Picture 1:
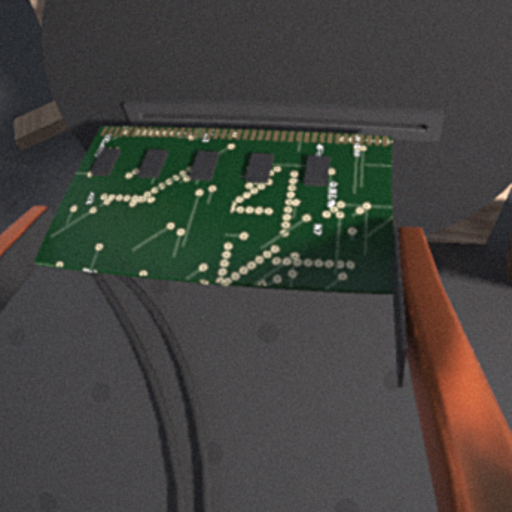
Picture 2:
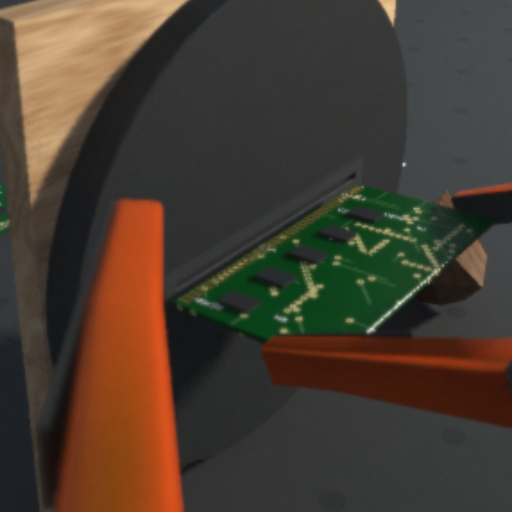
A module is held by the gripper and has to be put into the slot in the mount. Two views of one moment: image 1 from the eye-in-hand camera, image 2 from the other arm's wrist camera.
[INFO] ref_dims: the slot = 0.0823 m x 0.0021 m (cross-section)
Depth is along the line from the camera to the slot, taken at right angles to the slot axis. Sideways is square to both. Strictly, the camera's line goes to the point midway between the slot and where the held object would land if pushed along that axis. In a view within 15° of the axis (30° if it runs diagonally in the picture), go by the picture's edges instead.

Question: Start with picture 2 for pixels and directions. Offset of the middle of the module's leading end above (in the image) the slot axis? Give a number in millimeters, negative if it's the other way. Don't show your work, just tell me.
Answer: -3.4

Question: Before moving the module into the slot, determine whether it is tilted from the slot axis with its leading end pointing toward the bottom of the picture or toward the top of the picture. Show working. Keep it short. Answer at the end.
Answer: Leading end at (275, 237)
30 mm back along its center line: (368, 267)
If it were straight, that would be at (367, 277)
The difference has a component of 10.2 px toward the top of the picture
At about 3.91 px/mm, that's 10.2 / 3.91 = 2.6 mm
Its rear end leans asin(2.6 / 30) = 5° that way, so its leading end points toward the bottom of the picture
So: Down

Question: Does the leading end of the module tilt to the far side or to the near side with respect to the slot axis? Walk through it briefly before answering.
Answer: Leading end at (275, 237)
30 mm back along its center line: (368, 267)
If it were straight, that would be at (367, 277)
The difference has a component of 2.6 px to the near side
At about 1.63 px/mm, that's 2.6 / 1.63 = 1.6 mm
Its rear end leans asin(1.6 / 30) = 3° that way, so its leading end points to the far side
So: Far side

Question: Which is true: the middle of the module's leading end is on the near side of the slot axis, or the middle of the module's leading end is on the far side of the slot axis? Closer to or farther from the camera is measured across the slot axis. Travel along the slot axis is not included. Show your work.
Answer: Picture 2: leading end at (275, 237), slot at (276, 224)
Picture 1: leading end at (236, 131), slot at (276, 120)
Let g be the gap along the axis, d the offset away from picture 2's camera, and s the offset downward in picture 2
s ≈ 3.4 mm
In picture 2 it looks 1.3 mm out along the axis: 0.86 g + 0.52 d = 1.3
In picture 1 it looks -9.7 mm across the axis (right is positive): 0.93 d - 0.38 s = -9.7
Solving: g = 7.0 mm, d = -9.0 mm
So: Near side
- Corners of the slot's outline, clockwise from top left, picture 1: (144, 114), (421, 125), (420, 130), (146, 119)
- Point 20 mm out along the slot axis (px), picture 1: (263, 177)
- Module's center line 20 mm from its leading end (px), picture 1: (219, 187)
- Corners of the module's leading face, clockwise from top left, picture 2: (177, 298), (353, 185), (353, 190), (177, 303)
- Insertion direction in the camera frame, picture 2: [-0.81, -0.30, 0.51]
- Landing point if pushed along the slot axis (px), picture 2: (256, 229)
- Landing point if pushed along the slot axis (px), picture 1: (242, 112)

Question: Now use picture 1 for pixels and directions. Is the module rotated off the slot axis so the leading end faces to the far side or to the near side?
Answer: Far side

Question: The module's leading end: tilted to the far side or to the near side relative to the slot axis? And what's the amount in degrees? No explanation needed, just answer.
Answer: Far side, 6 deg
